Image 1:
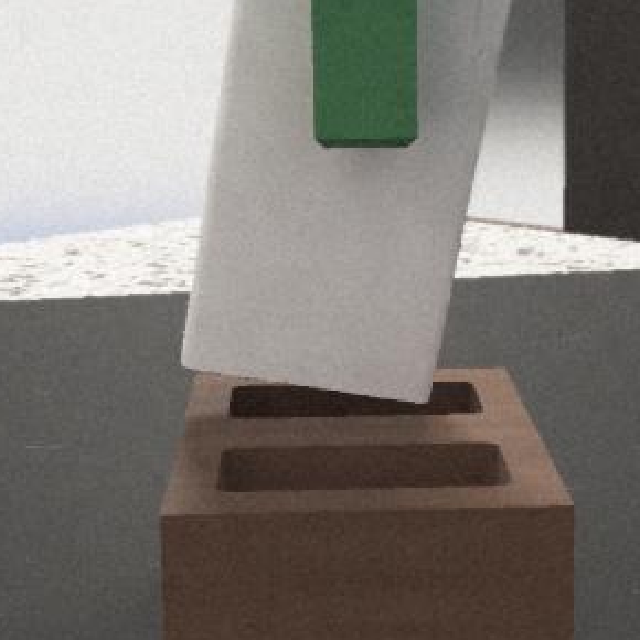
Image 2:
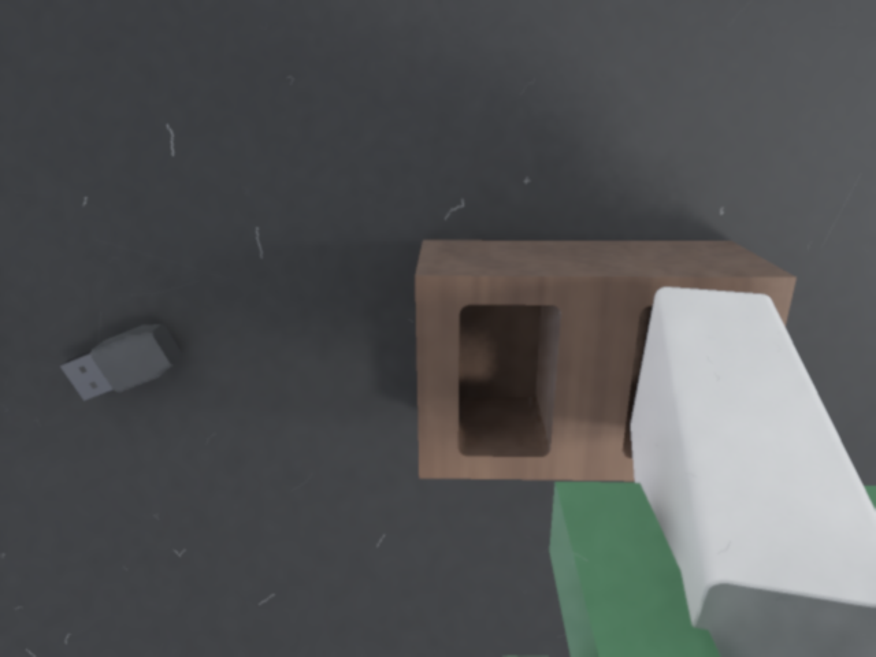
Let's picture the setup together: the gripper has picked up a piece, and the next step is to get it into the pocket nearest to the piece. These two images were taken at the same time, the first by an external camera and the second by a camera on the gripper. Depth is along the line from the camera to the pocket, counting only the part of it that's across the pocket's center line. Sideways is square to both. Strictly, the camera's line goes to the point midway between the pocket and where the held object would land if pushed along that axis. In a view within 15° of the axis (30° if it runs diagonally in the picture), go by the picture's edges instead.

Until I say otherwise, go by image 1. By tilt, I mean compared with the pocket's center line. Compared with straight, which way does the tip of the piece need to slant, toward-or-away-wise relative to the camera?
Toward the camera
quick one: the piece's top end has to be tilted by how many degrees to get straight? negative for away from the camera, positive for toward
-11°
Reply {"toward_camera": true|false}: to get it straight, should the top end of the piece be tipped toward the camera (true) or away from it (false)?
{"toward_camera": false}
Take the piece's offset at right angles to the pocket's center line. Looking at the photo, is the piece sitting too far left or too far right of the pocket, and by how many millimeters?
Too far left, 8 mm
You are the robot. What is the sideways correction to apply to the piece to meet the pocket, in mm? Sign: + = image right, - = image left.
+8 mm
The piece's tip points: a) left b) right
a
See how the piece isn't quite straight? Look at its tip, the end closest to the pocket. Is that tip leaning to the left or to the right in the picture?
Left
